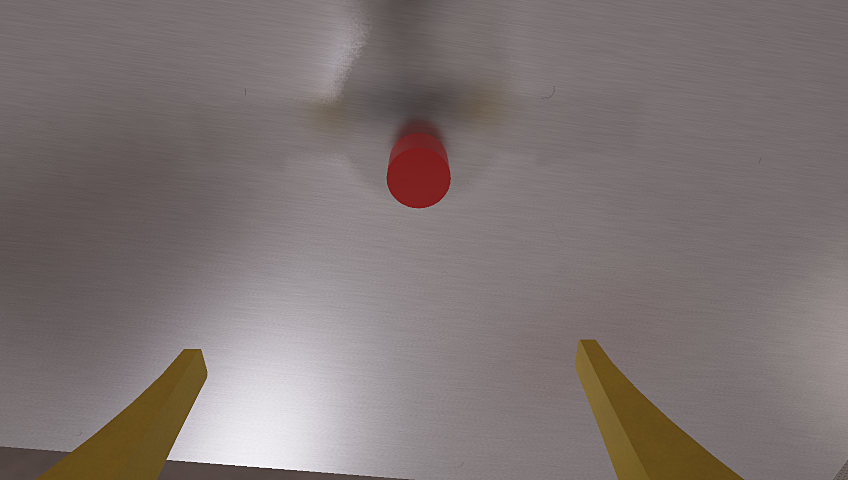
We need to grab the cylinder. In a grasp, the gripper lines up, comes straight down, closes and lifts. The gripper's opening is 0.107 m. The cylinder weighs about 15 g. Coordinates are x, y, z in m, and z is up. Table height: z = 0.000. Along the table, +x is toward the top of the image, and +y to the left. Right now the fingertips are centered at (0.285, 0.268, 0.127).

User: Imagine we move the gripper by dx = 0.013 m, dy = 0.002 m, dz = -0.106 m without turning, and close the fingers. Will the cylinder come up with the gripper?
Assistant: Yes
